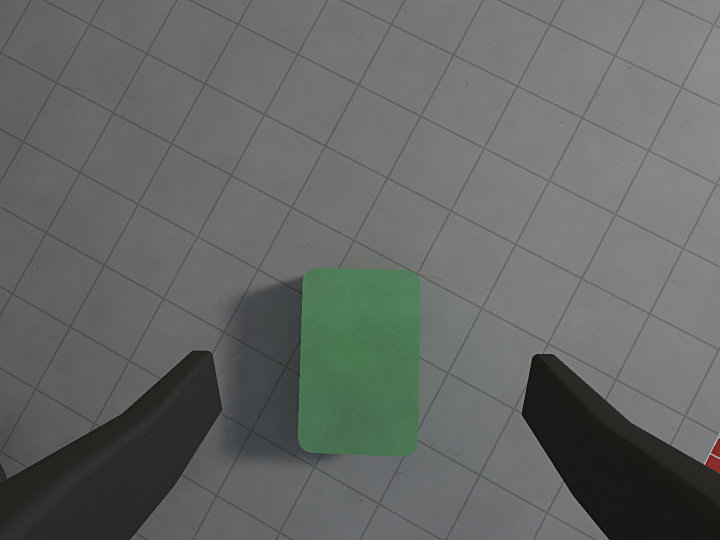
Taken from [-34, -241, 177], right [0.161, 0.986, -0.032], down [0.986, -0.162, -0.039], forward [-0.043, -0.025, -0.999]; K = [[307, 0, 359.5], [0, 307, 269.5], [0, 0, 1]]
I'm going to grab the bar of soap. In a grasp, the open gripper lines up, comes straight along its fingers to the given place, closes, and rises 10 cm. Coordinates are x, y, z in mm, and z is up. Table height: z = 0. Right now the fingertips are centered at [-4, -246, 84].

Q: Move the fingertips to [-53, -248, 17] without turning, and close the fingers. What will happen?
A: A finger catches its edge, and pushes it aside.

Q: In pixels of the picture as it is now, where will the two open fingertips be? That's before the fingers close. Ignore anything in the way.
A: [264, 248] and [439, 248]

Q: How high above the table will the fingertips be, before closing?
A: 17 mm

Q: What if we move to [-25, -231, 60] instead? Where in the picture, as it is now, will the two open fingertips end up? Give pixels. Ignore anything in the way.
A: [278, 300] and [523, 301]

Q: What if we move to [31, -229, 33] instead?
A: [318, 416] and [521, 420]

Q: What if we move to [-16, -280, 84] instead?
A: [105, 358] and [406, 361]
